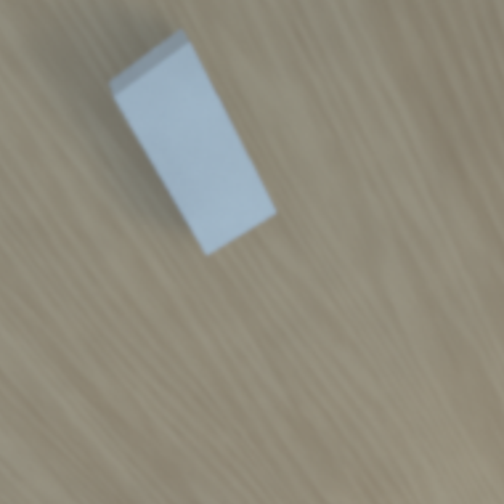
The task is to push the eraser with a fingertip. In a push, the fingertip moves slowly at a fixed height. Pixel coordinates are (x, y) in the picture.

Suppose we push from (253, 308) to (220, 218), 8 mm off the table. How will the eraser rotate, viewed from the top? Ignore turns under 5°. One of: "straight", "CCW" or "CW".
straight
